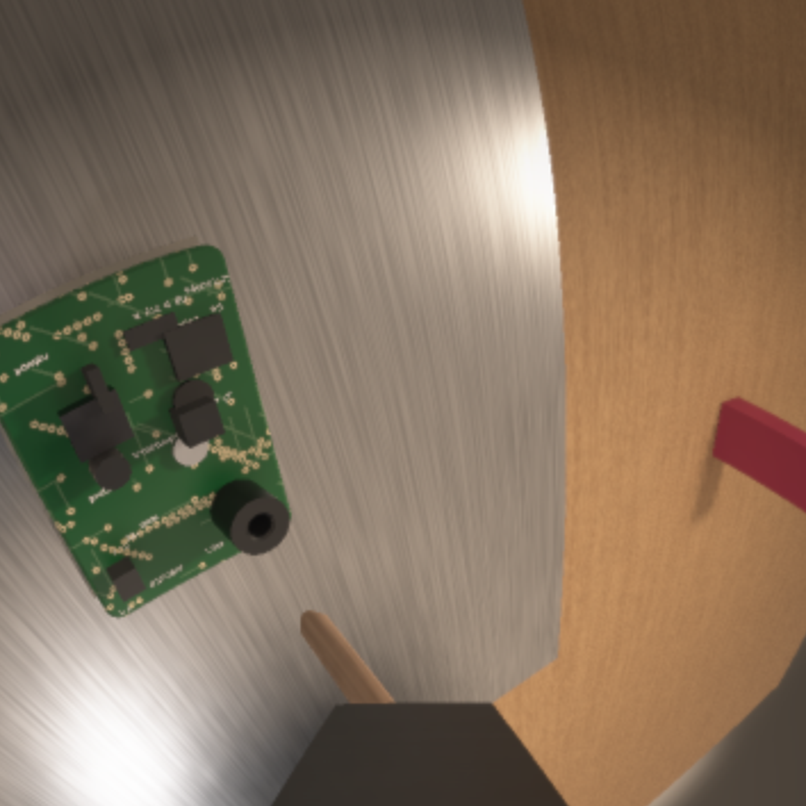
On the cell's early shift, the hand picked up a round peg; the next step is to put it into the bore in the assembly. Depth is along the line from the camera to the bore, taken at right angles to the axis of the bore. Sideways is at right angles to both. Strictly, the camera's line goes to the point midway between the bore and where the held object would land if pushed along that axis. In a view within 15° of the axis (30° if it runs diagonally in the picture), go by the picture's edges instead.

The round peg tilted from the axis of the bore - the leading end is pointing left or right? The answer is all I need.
Right
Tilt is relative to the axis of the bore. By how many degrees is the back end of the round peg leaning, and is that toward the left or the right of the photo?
4°, toward the left.
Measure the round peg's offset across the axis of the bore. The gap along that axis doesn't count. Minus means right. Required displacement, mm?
-6 mm
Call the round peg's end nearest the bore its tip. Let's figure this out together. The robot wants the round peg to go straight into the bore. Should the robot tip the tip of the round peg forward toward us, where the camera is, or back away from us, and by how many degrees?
Forward toward us, 3 degrees.
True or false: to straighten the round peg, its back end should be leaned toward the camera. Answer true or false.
false
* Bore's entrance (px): (261, 526)
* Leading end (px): (307, 616)
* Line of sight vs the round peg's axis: 41°
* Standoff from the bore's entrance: 33 mm
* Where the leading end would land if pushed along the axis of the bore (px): (231, 537)
